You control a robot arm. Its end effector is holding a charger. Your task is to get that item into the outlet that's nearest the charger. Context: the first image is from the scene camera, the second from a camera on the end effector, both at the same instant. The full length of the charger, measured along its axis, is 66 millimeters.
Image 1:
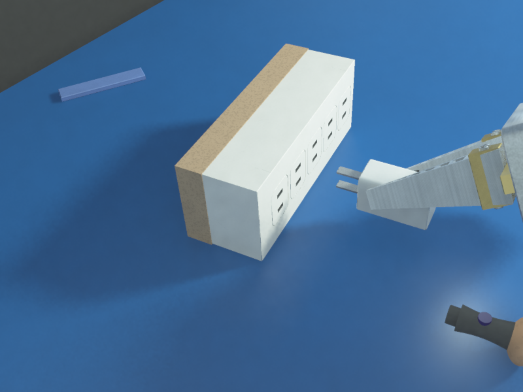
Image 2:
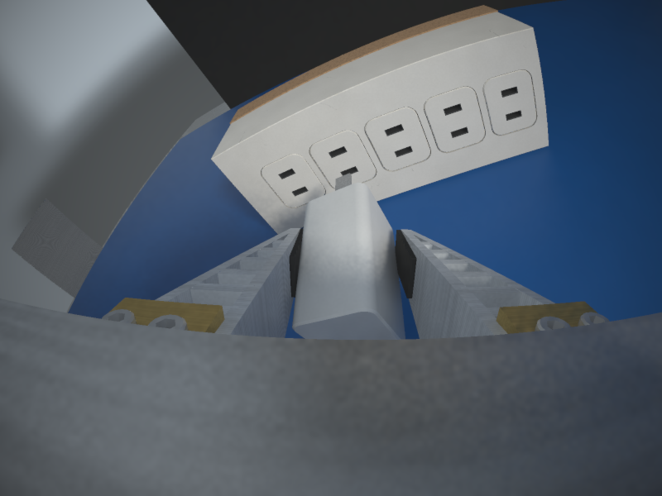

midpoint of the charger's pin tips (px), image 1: (337, 176)
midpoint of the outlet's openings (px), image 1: (298, 174)
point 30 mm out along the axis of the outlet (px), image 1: (338, 186)
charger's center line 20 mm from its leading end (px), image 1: (365, 184)
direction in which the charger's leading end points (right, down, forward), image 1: [-0.89, -0.28, 0.36]
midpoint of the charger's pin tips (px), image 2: (350, 187)
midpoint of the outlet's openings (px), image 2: (343, 162)
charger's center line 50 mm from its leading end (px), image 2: (352, 293)
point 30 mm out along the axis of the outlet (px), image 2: (343, 202)
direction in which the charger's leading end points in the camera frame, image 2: [0.03, -0.76, 0.65]
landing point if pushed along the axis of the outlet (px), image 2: (349, 152)
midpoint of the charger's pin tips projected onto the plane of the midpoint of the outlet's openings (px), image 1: (301, 166)
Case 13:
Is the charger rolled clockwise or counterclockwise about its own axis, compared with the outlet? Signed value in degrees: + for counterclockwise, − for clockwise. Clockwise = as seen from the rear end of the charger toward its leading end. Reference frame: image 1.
1.1
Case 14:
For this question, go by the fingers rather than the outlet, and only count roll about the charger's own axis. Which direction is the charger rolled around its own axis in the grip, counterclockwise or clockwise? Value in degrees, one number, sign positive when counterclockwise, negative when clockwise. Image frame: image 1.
27.6
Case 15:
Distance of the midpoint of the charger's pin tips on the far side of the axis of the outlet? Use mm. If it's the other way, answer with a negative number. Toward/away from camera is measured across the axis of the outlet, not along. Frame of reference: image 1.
1
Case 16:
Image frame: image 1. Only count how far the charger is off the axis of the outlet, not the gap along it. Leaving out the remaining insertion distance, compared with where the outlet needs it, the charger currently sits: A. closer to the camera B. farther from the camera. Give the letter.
B
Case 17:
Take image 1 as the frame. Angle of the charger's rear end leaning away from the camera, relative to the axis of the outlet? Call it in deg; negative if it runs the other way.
0.0
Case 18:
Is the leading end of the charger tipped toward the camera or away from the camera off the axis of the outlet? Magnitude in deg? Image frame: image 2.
0.0 deg
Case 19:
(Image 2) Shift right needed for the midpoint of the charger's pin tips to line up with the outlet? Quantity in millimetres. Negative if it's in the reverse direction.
-3
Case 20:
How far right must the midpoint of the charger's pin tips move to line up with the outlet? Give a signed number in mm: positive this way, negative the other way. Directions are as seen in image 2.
-3
